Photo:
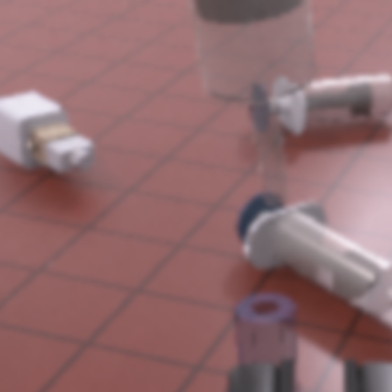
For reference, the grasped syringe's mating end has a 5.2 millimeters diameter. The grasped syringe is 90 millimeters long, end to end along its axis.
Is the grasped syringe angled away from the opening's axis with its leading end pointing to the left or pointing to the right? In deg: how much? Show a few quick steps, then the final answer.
Leading end at (277, 200)
30 mm back along its center line: (253, 30)
If it were straight, that would be at (269, 25)
The difference has a component of 16.0 px to the left
At about 6.28 px/mm, that's 16.0 / 6.28 = 2.5 mm
Its rear end leans asin(2.5 / 30) = 5° that way, so its leading end points to the right
So: 5° right
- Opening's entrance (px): (265, 307)
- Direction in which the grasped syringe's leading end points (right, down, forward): [0.12, 0.79, 0.60]
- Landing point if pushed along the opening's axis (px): (281, 308)
